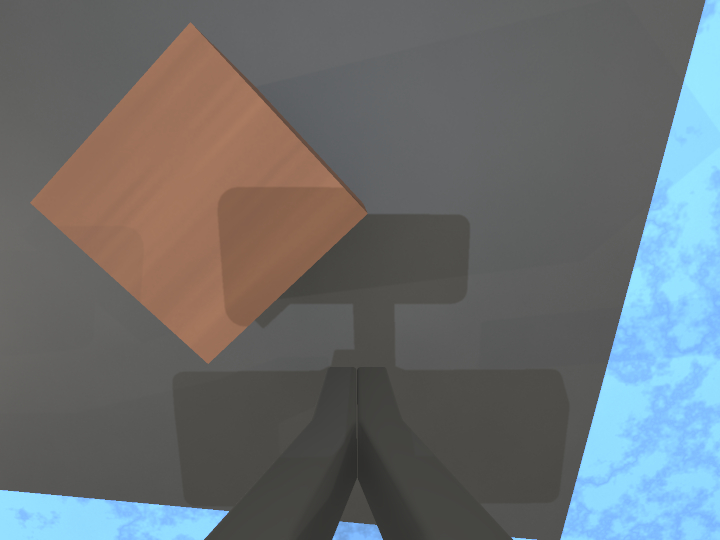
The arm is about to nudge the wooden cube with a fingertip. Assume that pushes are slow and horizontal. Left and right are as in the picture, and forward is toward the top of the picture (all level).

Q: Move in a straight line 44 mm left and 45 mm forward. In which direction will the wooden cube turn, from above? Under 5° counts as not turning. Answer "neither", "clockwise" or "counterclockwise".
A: clockwise

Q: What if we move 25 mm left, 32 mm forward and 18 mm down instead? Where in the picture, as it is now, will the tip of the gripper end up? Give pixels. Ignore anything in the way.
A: (285, 281)

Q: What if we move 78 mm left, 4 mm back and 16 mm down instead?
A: (139, 380)

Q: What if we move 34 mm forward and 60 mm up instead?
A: (357, 392)
